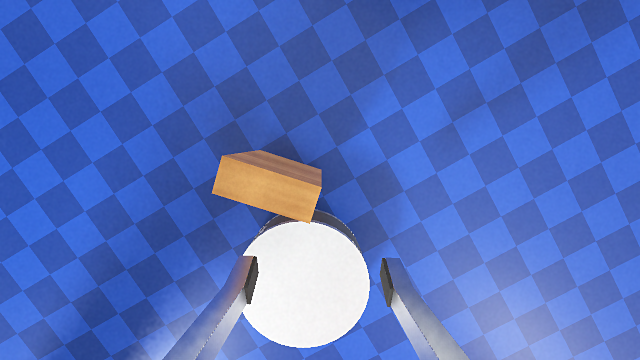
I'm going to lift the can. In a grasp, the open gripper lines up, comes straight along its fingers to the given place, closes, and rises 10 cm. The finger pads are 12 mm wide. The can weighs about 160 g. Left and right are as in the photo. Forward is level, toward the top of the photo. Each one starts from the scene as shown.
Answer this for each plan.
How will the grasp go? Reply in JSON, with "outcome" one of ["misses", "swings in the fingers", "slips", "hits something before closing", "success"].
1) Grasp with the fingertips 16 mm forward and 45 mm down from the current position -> {"outcome": "hits something before closing"}
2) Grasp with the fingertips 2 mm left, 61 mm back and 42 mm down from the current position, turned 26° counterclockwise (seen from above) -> {"outcome": "hits something before closing"}
